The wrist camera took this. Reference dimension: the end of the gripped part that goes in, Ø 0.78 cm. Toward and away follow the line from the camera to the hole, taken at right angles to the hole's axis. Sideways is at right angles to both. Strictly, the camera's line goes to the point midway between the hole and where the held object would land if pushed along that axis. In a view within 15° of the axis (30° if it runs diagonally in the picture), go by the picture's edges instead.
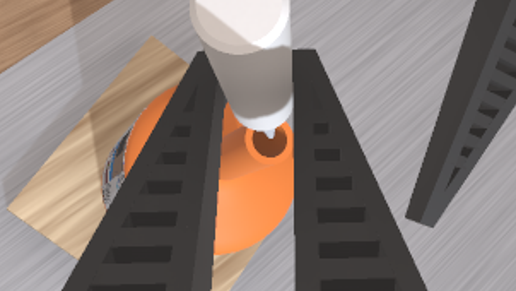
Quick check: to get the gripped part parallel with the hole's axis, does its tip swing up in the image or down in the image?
up
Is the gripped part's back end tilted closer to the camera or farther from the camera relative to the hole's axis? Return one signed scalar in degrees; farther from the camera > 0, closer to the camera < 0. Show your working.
Tip at (270, 136)
50 mm back along its center line: (261, 98)
If it were straight, that would be at (340, 103)
The difference has a component of 64.4 px closer to the camera
At about 4.29 px/mm, that's 64.4 / 4.29 = 15.0 mm
Its back end leans asin(15.0 / 50) = 17° that way, so its tip points farther from the camera
Answer: -17
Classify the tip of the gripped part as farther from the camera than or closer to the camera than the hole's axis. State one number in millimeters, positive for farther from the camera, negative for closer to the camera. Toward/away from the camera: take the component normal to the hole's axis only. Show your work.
Tip at (270, 136), hole at (269, 139)
Gap along the axis ≈ 2.8 mm
Pushed straight in, it lands at (267, 137)
Its miss has a component of 1.0 px closer to the camera
Scale that way ≈ 3.37 px/mm
Offset = 1.0 / 3.37 = 0.3 mm
Answer: -0.3
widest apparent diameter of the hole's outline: 37 px
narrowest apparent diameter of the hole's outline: 34 px
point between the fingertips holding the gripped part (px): (257, 71)
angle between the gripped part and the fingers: 54 degrees
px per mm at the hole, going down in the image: 3.6
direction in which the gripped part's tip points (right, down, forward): [-0.02, 0.20, 0.98]
